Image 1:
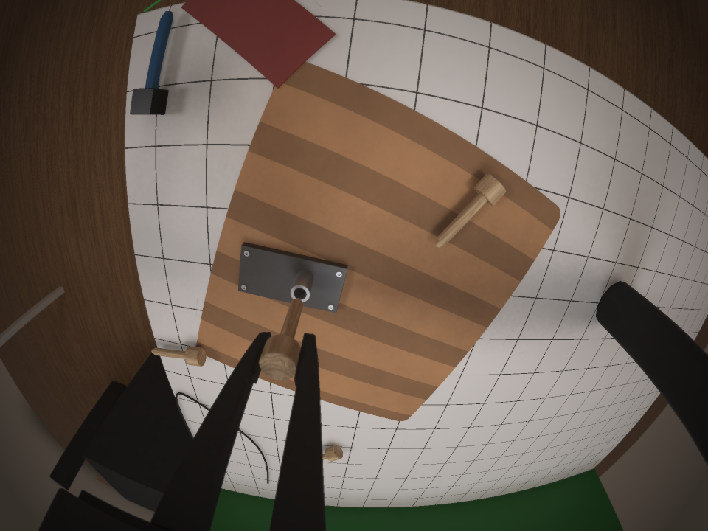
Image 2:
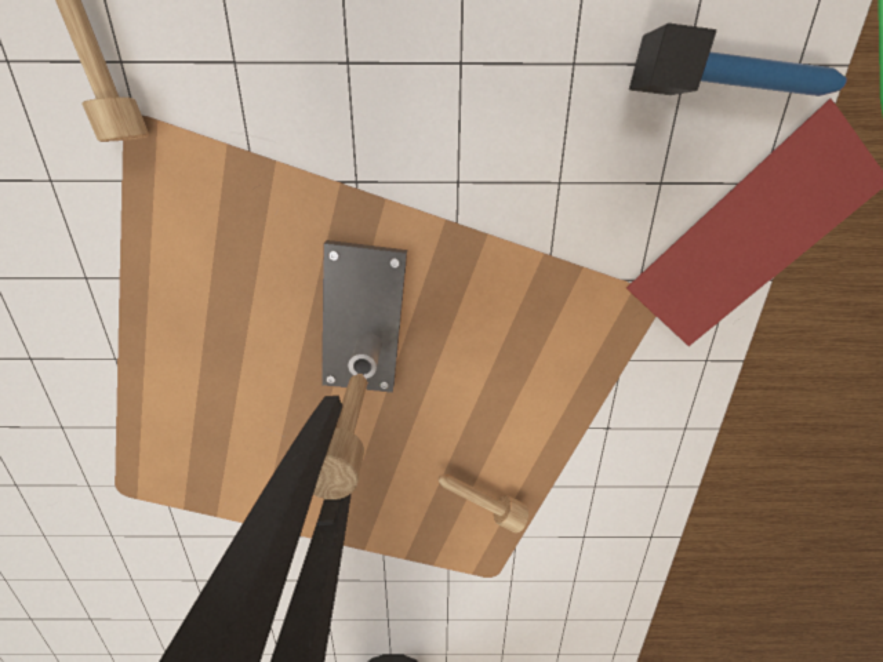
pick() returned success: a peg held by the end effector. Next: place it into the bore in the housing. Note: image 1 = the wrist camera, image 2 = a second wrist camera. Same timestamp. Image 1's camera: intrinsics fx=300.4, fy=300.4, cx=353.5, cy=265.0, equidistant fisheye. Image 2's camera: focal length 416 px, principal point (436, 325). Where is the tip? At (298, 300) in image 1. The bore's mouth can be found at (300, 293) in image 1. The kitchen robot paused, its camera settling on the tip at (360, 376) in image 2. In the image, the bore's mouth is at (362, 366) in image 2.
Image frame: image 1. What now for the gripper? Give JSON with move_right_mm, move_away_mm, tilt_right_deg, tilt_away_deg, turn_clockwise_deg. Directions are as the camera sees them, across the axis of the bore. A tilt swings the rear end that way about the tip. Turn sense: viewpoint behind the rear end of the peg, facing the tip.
{"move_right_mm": -0.1, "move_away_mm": 0.4, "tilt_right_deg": 0, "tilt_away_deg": 0, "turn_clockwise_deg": 0}
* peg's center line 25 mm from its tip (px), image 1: (291, 321)
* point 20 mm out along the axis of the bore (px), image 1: (295, 309)
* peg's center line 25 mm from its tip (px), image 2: (350, 407)
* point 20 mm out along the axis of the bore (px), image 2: (355, 388)
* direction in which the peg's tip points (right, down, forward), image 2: [0.00, -0.41, 0.91]
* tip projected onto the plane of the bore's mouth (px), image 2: (363, 367)
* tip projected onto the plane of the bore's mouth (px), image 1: (300, 293)
